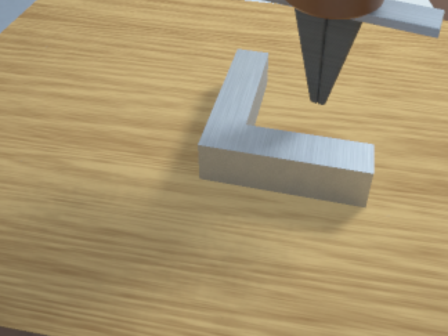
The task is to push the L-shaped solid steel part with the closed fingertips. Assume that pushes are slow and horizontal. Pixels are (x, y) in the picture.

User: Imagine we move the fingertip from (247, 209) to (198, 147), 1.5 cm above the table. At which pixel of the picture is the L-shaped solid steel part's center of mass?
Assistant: (263, 131)

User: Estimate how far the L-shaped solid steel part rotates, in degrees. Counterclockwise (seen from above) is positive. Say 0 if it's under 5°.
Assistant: -12
